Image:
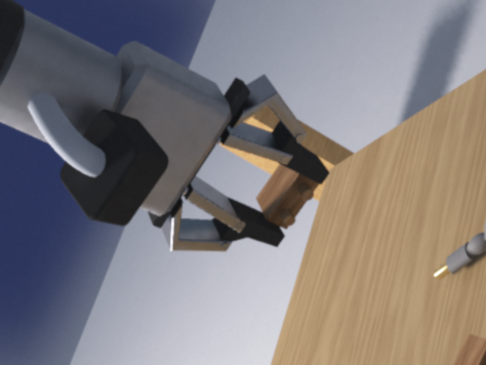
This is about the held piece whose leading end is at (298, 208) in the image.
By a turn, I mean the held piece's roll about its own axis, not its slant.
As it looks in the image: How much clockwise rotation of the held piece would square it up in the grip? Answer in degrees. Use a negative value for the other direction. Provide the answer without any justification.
0
